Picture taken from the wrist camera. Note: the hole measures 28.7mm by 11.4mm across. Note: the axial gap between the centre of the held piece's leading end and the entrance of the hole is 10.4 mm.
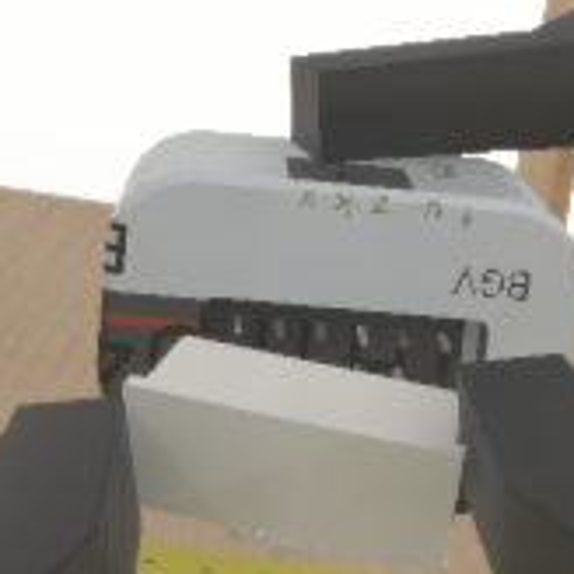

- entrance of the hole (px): (341, 363)
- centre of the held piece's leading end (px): (318, 417)
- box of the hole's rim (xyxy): [192, 295, 490, 428]
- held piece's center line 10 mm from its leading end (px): (293, 460)
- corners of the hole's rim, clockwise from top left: (202, 295), (490, 321), (476, 428), (192, 405)
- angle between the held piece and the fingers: 16°
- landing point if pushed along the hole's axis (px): (313, 381)
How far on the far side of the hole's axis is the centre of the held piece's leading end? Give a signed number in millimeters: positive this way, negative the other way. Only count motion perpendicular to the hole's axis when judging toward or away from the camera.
1.3
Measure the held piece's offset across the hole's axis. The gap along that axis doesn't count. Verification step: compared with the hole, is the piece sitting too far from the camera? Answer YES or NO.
YES
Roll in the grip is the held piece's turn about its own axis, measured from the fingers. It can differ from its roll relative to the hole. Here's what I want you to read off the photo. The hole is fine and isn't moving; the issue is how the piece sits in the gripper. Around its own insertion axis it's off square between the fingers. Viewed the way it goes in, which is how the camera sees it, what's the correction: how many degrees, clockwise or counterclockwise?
13 degrees counterclockwise
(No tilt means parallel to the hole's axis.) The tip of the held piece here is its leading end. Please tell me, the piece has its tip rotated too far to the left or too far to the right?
Too far to the right.
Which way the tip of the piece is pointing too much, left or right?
It points too much to the right.
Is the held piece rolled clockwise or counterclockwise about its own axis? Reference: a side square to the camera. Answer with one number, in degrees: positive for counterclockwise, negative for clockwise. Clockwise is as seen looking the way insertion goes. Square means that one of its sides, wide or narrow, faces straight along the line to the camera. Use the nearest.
20
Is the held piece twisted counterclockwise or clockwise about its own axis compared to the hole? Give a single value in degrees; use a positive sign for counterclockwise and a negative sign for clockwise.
-2
